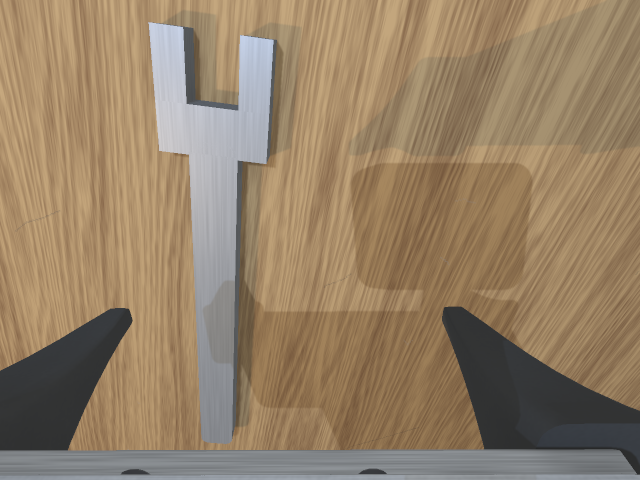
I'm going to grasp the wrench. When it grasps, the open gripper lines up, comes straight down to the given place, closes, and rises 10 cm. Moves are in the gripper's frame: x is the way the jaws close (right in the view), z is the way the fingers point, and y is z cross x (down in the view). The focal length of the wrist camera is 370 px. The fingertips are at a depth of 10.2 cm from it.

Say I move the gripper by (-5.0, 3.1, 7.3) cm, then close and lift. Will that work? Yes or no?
Yes
